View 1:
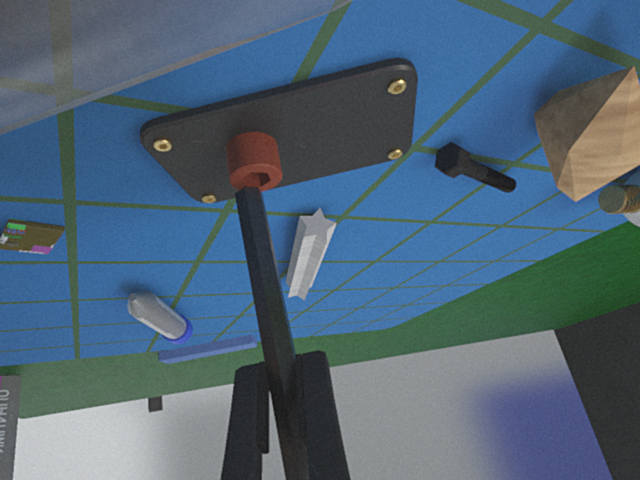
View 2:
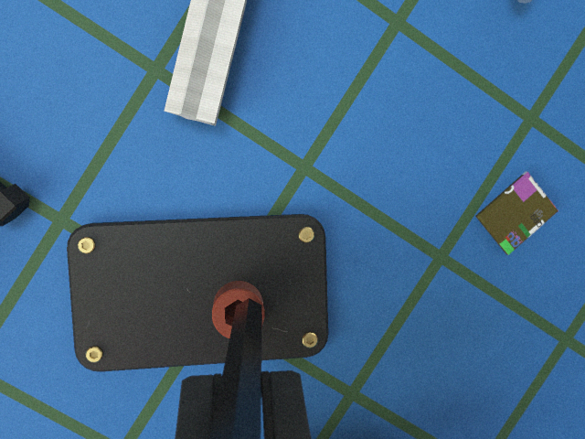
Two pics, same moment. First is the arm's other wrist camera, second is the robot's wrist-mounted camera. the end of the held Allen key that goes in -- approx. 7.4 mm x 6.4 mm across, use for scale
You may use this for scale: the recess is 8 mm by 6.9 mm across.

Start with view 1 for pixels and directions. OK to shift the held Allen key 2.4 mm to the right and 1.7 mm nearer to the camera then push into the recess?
No. Tilt the held Allen key's tail end 3° to the left, pivoting on its tip. Then make that move, and slide it straight in.
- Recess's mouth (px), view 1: (256, 179)
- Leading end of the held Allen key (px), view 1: (248, 192)
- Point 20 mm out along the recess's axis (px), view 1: (266, 251)
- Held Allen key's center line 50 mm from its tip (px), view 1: (287, 392)
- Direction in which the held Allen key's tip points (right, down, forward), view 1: [-0.23, -0.89, 0.39]
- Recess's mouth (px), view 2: (238, 314)
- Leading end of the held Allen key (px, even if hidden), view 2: (249, 312)
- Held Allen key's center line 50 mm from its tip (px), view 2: (240, 394)
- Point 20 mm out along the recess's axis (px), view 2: (238, 339)
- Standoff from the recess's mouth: 2.4 mm
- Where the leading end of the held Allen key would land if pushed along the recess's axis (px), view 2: (249, 309)
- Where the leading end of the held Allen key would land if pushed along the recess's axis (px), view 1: (247, 184)
